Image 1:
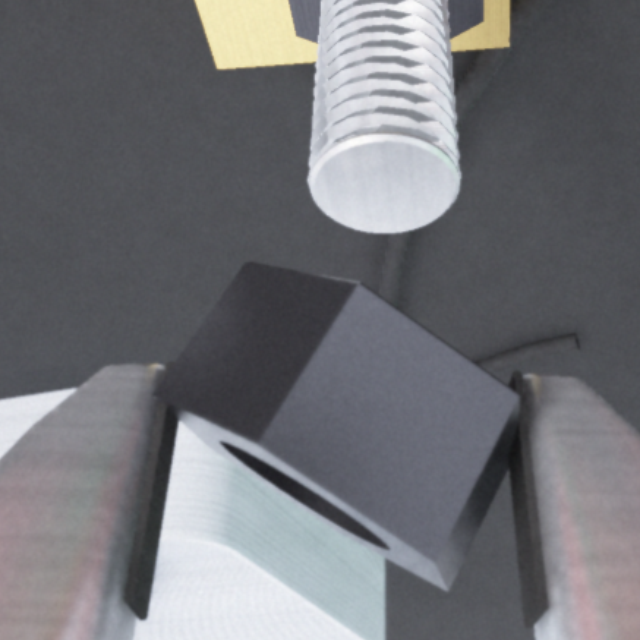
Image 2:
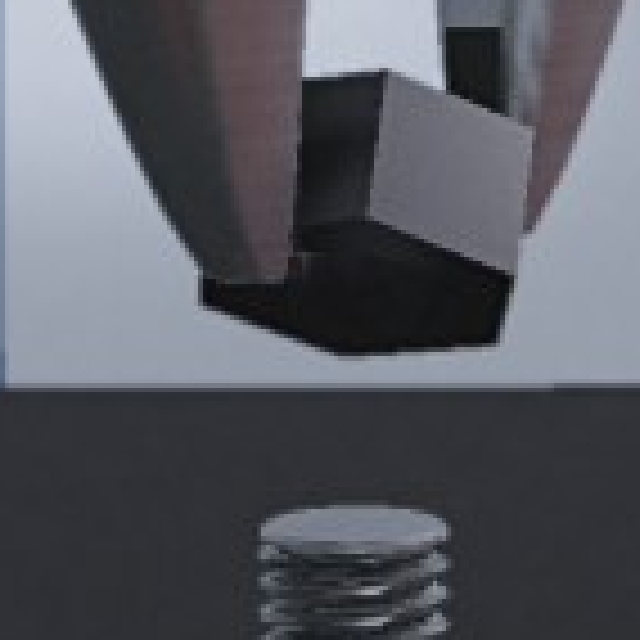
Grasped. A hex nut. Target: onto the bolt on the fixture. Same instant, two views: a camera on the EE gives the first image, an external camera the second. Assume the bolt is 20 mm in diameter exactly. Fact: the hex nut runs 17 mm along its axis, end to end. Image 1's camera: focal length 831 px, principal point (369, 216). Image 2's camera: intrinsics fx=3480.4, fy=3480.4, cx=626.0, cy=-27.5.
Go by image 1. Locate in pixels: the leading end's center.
(385, 356)

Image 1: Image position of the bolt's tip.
(384, 190)

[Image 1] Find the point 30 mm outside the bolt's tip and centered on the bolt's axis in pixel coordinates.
(385, 406)

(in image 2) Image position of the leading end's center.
(353, 293)

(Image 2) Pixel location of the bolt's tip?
(354, 524)

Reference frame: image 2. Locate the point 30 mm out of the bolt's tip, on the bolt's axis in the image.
(354, 235)

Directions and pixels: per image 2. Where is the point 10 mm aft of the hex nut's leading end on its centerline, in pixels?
(366, 205)

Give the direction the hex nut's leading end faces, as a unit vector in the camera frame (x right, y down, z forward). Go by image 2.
[-0.09, 0.87, -0.48]

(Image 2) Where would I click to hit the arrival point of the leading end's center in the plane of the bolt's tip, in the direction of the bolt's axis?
(353, 524)

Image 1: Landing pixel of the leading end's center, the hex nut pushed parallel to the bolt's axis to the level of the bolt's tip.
(385, 190)

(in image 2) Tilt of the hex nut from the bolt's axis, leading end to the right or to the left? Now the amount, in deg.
7° left

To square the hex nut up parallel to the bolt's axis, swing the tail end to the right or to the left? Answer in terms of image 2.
Left

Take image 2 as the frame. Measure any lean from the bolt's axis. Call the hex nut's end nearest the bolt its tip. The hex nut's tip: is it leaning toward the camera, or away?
toward

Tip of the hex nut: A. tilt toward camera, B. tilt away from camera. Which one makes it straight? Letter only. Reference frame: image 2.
B

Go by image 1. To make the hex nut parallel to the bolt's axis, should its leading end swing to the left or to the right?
Left

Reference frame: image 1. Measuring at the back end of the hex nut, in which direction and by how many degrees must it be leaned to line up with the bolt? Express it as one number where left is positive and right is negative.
-30°
